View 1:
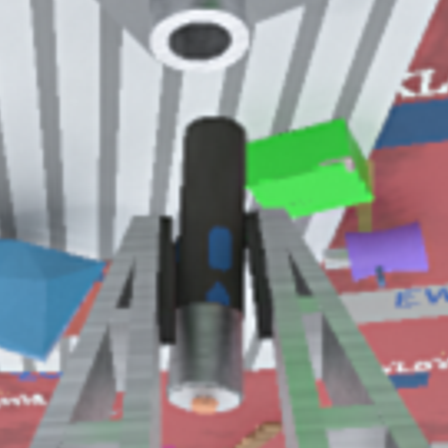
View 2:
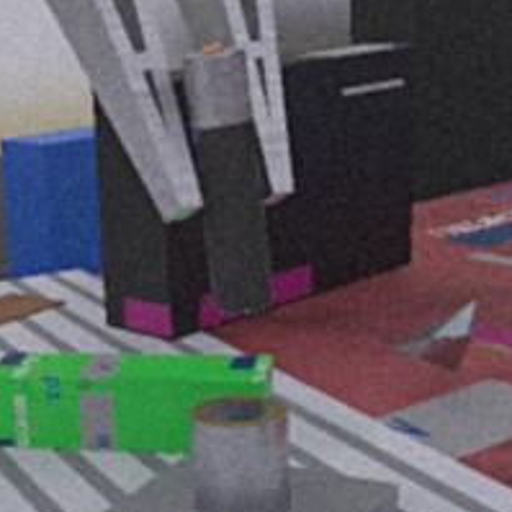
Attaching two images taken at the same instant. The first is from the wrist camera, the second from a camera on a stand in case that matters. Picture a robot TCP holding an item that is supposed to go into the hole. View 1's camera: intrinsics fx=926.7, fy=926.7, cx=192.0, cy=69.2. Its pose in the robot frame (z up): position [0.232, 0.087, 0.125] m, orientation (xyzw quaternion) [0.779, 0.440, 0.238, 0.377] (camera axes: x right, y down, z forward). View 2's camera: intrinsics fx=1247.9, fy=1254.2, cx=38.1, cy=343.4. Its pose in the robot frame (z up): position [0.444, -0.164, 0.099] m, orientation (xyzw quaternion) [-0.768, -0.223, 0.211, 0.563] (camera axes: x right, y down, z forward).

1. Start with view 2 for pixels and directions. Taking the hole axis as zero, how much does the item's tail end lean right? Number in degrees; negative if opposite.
-5
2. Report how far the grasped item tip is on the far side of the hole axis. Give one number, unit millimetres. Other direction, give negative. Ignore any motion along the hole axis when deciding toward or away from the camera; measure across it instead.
1.0
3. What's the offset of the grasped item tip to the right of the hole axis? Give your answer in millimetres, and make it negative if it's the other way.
1.5
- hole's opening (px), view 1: (199, 41)
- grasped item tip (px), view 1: (215, 132)
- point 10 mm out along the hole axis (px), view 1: (202, 87)
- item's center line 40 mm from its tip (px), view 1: (205, 370)
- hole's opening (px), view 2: (239, 410)
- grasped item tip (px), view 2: (244, 305)
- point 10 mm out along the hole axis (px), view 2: (237, 357)
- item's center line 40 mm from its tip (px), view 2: (216, 76)
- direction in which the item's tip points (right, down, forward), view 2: [0.16, 0.95, 0.28]
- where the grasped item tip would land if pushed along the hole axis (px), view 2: (247, 408)
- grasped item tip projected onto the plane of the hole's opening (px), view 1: (209, 41)
